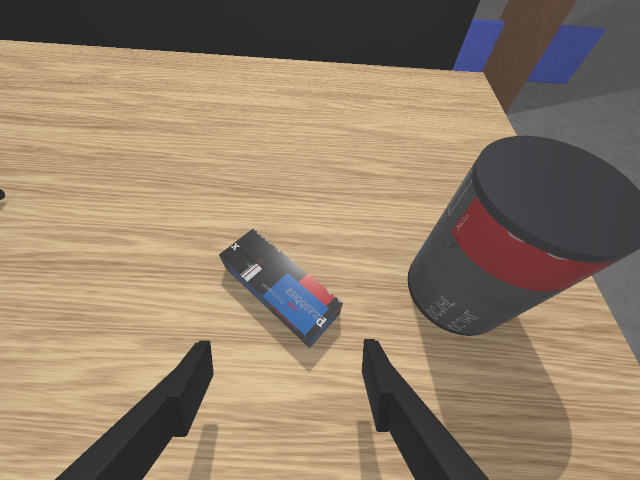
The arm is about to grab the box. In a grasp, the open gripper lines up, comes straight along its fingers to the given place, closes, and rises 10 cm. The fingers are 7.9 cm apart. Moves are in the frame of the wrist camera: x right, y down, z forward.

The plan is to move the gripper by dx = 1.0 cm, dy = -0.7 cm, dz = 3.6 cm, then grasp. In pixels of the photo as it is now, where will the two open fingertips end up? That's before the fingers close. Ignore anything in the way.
(248, 324) and (369, 323)

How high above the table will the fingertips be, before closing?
1.4 cm

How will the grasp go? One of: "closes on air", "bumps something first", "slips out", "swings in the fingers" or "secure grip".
slips out

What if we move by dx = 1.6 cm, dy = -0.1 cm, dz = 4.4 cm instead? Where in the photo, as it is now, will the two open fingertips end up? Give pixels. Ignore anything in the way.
(261, 328) and (376, 327)

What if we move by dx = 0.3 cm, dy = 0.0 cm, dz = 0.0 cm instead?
(218, 357) and (368, 355)
